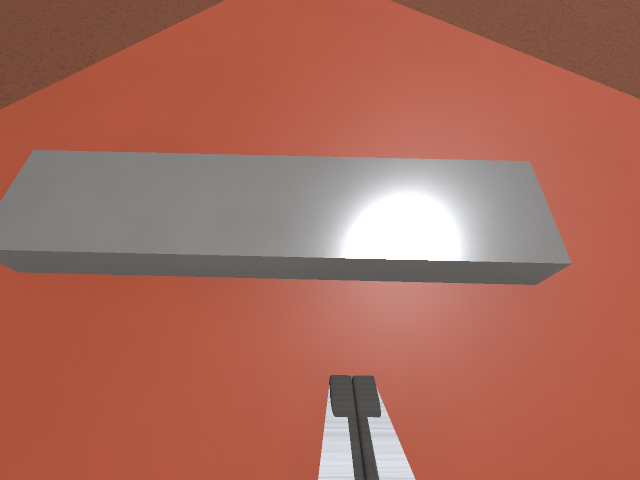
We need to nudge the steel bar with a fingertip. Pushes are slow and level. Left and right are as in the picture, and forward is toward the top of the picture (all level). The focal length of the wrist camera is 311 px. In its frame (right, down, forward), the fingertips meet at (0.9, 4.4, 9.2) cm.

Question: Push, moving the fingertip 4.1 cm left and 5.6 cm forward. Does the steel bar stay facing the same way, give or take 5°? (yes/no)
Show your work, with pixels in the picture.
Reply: The push goes from (351, 388) to (236, 226).
In the picture, it goes mostly up.
The center of mass is at (278, 215).
The push's line passes left of the center of mass.
Pushing up, left of the center of mass, turns it clockwise.
Answer: no

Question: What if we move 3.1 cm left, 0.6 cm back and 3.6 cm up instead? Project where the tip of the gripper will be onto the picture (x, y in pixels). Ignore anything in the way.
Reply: (204, 412)
